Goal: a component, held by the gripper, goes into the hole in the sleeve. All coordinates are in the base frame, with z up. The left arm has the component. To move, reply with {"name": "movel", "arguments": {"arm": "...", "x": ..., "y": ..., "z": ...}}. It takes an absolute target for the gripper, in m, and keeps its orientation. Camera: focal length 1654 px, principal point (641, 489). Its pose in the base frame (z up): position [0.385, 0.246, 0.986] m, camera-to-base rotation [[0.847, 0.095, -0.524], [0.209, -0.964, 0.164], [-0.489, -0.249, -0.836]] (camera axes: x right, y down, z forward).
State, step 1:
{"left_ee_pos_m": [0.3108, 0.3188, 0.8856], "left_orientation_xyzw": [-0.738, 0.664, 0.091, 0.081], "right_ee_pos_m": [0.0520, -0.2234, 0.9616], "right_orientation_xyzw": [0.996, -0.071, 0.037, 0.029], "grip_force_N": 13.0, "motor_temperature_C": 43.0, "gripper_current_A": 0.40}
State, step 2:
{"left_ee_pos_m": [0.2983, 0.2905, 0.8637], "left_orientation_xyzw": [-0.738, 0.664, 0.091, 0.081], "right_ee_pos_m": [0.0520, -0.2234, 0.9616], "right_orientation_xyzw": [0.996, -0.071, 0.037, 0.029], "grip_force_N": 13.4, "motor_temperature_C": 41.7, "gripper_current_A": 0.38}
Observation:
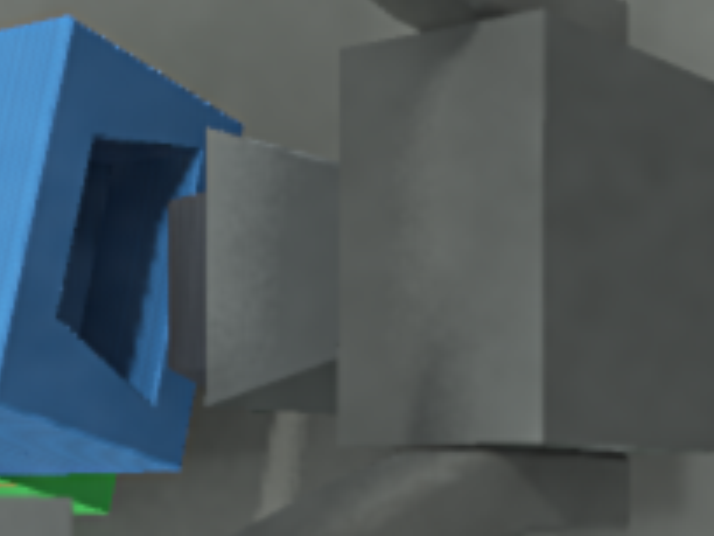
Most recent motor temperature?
41.7 C
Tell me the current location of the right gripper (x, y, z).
[0.0520, -0.2234, 0.9616]
